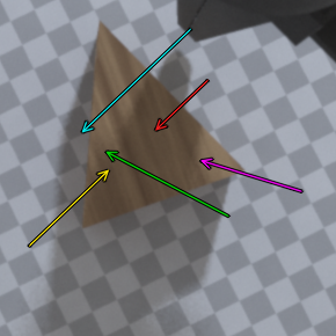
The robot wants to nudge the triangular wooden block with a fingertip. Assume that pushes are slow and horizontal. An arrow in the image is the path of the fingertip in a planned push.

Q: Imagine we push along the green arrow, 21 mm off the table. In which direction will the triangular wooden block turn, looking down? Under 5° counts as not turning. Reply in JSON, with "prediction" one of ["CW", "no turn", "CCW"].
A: {"prediction": "CW"}
